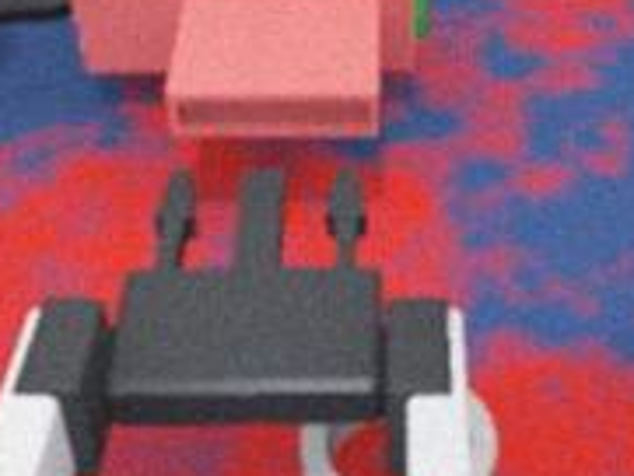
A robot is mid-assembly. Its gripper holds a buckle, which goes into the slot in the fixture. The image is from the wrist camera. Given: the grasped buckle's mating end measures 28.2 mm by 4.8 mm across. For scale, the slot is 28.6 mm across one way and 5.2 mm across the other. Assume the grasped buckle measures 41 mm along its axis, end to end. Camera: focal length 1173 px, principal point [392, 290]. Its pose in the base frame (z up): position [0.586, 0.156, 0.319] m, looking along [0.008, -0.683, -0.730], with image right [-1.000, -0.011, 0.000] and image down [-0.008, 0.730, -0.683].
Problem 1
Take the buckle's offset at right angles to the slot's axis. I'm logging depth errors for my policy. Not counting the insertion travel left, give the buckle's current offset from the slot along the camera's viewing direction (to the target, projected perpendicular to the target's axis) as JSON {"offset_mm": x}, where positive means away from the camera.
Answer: {"offset_mm": -3}

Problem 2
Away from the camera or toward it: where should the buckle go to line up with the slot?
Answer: Away from it

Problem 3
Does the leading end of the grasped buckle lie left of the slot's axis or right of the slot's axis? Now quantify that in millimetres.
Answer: 0 mm

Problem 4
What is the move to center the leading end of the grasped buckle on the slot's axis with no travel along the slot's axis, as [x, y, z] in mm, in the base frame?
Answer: [0.1, 0.0, -2.6]

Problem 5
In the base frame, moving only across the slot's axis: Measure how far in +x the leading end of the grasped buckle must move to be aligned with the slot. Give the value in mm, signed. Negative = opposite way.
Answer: 0

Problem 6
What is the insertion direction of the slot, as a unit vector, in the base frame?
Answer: [0.02, -1.00, 0.00]

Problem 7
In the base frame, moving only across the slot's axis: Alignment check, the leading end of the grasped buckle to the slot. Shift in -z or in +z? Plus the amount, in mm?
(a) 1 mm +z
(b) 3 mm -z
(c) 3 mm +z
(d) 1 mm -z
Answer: b

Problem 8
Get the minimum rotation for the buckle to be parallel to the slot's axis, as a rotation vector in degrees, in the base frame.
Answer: [-2, 0, -1]

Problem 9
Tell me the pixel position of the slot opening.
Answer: [274, 115]

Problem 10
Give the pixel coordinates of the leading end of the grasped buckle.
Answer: [265, 181]

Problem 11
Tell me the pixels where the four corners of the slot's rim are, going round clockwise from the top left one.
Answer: [176, 102], [369, 101], [369, 129], [180, 129]

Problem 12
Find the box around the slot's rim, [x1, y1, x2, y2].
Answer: [176, 101, 369, 129]

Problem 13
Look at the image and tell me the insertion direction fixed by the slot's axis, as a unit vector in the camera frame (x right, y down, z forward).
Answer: [-0.01, -0.73, 0.68]

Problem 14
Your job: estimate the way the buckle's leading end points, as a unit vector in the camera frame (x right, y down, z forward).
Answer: [-0.02, -0.70, 0.71]

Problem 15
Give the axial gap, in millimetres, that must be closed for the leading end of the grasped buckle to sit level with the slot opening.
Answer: 18 mm

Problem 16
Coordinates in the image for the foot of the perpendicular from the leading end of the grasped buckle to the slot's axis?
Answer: [266, 195]

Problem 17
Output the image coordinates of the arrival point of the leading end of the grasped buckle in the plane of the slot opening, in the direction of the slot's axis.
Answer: [273, 101]

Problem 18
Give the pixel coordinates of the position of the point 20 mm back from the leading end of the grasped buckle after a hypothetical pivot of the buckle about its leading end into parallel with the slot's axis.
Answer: [254, 286]
